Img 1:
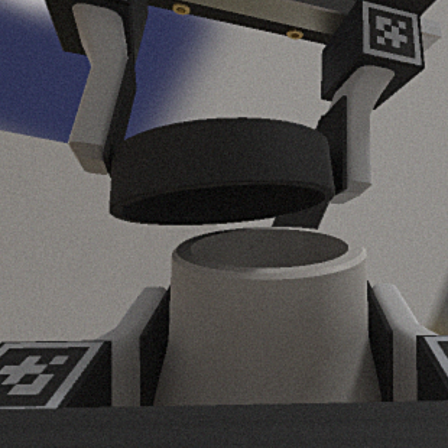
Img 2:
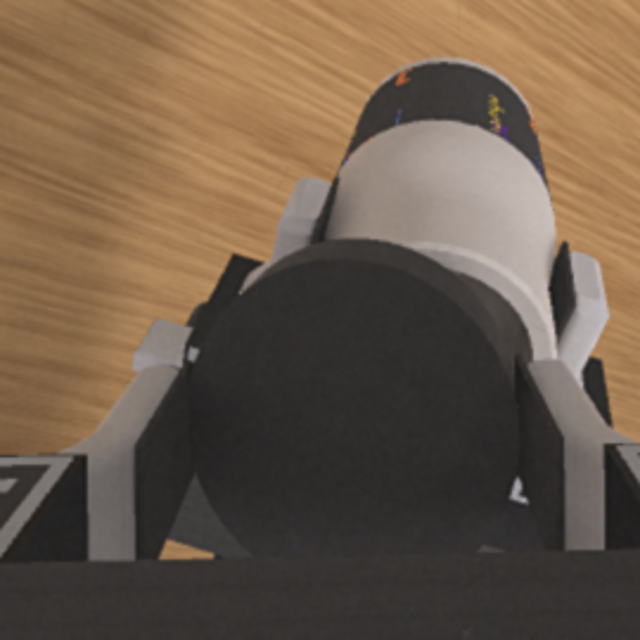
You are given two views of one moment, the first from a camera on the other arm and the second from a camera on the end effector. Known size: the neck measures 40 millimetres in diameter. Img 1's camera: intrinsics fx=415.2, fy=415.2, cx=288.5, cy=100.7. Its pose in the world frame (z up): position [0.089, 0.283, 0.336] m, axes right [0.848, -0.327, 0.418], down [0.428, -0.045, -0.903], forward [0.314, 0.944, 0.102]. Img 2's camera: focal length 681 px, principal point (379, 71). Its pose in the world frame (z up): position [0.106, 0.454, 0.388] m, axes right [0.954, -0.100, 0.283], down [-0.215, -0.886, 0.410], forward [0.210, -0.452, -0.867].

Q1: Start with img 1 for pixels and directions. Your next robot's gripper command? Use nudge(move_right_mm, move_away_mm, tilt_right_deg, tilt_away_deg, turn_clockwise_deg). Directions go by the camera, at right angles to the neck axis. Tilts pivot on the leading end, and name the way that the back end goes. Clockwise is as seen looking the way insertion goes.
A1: nudge(9.1, 1.9, 4, -18, 0)
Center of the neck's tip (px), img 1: (270, 244)
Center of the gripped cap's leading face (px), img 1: (227, 208)
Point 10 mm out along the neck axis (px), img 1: (270, 196)
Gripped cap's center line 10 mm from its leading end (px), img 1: (225, 161)
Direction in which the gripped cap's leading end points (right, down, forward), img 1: [0.10, 0.91, -0.40]
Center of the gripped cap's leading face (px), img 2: (361, 388)
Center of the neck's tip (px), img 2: (427, 353)
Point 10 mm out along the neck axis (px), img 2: (422, 403)
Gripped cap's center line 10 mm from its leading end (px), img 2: (348, 424)
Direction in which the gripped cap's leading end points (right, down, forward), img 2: [0.14, -0.01, 0.99]
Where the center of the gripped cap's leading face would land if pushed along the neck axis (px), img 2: (368, 350)
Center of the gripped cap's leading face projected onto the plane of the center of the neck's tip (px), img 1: (226, 247)
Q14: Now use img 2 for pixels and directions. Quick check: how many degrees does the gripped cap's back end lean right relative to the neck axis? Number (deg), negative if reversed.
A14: -3
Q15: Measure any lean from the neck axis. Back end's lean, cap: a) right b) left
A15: b
